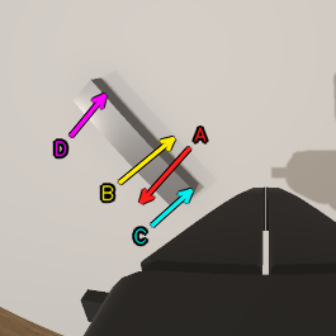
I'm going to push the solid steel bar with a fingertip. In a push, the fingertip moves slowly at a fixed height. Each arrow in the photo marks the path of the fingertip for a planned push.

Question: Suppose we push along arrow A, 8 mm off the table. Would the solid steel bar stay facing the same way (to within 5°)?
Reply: No
